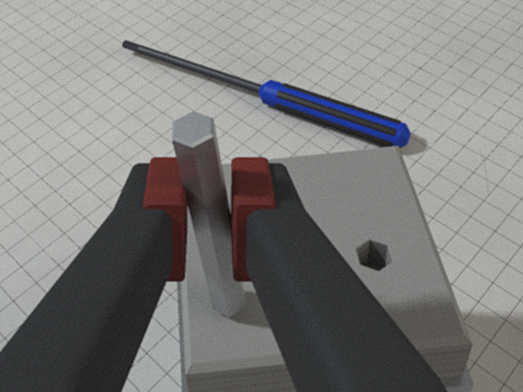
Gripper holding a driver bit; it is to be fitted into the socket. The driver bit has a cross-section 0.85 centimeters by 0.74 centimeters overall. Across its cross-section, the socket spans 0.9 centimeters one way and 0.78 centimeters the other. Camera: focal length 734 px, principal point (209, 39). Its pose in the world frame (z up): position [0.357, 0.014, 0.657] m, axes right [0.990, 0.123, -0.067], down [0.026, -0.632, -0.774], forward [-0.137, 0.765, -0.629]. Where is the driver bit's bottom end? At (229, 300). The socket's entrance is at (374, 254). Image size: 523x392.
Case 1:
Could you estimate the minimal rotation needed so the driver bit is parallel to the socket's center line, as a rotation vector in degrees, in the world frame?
[-3, 3, 0]

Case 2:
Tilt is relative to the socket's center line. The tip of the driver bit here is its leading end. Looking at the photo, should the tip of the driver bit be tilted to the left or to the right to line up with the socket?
To the left.

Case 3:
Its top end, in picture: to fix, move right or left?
right

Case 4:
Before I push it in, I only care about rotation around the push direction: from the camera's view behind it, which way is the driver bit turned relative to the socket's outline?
Clockwise

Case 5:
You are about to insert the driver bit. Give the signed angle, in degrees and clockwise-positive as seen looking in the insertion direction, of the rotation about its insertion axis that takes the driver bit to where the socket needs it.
-5°

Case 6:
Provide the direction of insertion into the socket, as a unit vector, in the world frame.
[0.00, 0.00, -1.00]

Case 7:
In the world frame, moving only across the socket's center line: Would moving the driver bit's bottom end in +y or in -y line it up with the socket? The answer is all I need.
+y

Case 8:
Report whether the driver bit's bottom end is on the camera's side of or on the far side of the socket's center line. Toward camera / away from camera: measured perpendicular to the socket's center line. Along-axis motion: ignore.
Camera's side

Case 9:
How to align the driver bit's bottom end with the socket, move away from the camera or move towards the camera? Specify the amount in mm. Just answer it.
Away, 16.3 mm

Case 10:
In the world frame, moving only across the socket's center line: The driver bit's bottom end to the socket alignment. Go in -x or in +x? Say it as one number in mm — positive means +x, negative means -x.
33.8

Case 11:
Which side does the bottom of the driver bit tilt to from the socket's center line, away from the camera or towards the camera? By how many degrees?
Away, 3°

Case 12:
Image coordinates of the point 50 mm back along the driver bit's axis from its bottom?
(200, 164)

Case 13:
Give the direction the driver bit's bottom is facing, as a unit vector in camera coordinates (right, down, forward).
[0.12, 0.74, 0.66]
